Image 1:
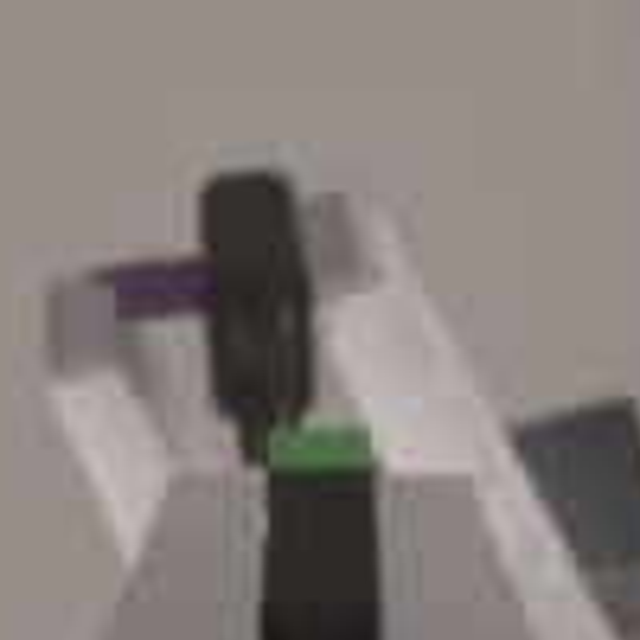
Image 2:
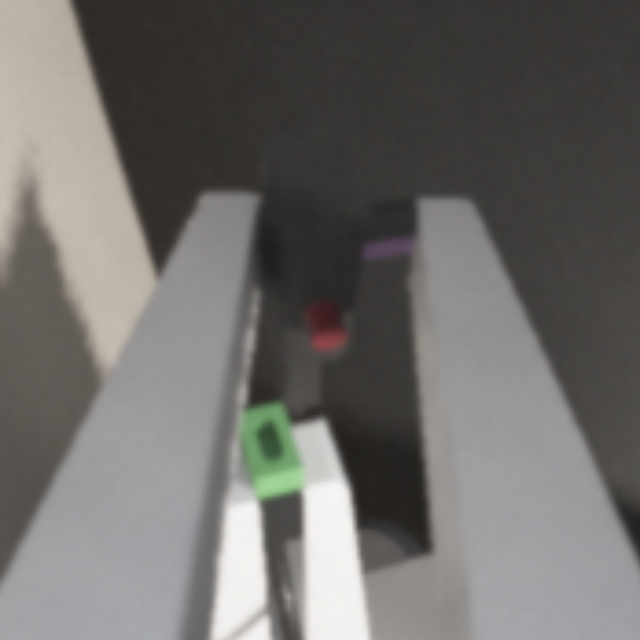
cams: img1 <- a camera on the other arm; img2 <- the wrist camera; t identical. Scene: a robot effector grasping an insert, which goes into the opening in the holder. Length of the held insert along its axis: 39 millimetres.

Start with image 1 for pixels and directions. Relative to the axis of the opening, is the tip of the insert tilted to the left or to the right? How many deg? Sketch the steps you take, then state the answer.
Tip at [271, 447]
30 mm back along its center line: [254, 283]
If it were straight, that would be at [280, 296]
The difference has a component of 25.6 px to the left
At about 13.1 px/mm, that's 25.6 / 13.1 = 2.0 mm
Its rear end leans asin(2.0 / 30) = 4° that way, so its tip points to the right
Answer: Right, 4°
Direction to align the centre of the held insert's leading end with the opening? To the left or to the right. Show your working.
Tip at [271, 447], opening at [319, 498]
Gap along the axis ≈ 7.4 mm
Pushed straight in, it lands at [269, 494]
Its miss has a component of 51.0 px to the left
Scale that way ≈ 16.66 px/mm
Offset = 51.0 / 16.66 = 3.1 mm
Answer: Right
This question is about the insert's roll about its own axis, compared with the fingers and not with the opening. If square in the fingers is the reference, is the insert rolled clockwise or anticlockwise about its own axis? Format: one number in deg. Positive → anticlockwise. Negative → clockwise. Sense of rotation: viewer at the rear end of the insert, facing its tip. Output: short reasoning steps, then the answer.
Across its tip, its midline runs from [260, 448] to [283, 446]
Square in the fingers, that would run from [260, 450] to [282, 443]
So it's rolled about 15° anticlockwise
Answer: 15
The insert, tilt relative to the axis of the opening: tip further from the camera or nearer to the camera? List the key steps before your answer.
Tip at [271, 447]
30 mm back along its center line: [254, 283]
If it were straight, that would be at [280, 296]
The difference has a component of 13.4 px nearer to the camera
At about 12.44 px/mm, that's 13.4 / 12.44 = 1.1 mm
Its rear end leans asin(1.1 / 30) = 2° that way, so its tip points further from the camera
Answer: Further
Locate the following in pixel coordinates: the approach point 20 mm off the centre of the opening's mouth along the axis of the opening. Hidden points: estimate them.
[319, 380]
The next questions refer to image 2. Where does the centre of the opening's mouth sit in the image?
[268, 439]
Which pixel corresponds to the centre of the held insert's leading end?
[292, 403]
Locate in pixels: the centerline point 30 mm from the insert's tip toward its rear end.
[308, 240]
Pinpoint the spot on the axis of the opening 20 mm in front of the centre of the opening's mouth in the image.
[265, 356]
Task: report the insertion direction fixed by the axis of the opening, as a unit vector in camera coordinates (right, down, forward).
[-0.05, 0.68, 0.73]
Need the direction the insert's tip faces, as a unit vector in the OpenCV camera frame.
[-0.10, 0.72, 0.69]
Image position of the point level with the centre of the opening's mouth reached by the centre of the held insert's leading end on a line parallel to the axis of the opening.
[293, 431]
